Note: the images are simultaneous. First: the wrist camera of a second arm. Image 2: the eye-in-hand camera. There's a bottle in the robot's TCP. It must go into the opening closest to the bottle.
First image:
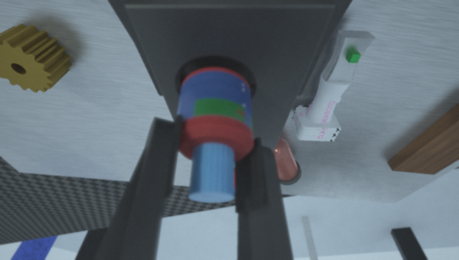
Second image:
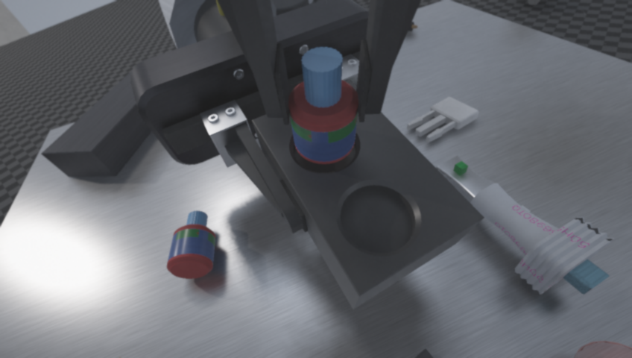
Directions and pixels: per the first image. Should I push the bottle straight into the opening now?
Yes. It's lined up and straight, so guide it straight in.
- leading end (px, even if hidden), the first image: (216, 89)
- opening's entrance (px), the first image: (216, 88)
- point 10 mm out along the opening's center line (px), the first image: (214, 113)
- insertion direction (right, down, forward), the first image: [0.00, -0.86, 0.51]
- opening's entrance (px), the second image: (324, 144)
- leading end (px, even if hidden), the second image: (324, 143)
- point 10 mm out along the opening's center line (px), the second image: (324, 125)
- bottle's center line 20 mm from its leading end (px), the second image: (323, 101)
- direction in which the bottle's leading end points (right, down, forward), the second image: [0.04, 0.53, 0.85]
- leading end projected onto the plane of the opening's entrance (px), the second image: (324, 143)
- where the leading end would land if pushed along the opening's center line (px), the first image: (216, 88)
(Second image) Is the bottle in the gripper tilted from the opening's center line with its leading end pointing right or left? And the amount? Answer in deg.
0 degrees
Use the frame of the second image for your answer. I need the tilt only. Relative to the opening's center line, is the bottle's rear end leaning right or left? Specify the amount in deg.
0 degrees
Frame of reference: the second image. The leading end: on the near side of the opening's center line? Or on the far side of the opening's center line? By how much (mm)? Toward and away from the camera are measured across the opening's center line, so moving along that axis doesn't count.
0.2 mm to the far side
